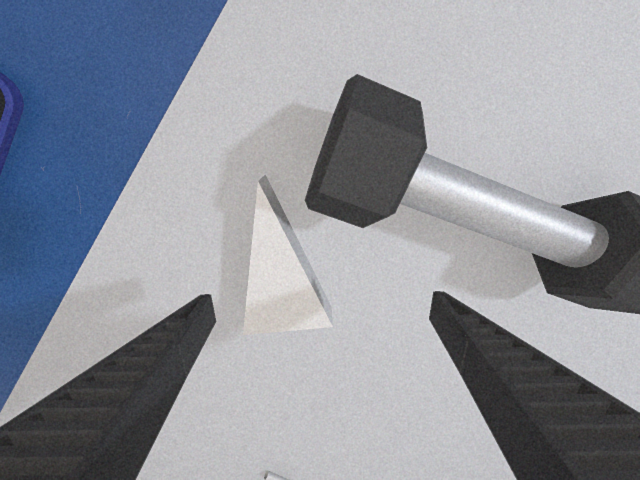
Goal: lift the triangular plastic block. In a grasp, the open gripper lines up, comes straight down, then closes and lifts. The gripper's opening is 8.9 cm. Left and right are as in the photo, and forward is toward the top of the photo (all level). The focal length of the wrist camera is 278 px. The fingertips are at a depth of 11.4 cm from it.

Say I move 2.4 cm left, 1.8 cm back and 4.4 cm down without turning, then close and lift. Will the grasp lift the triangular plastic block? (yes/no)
yes
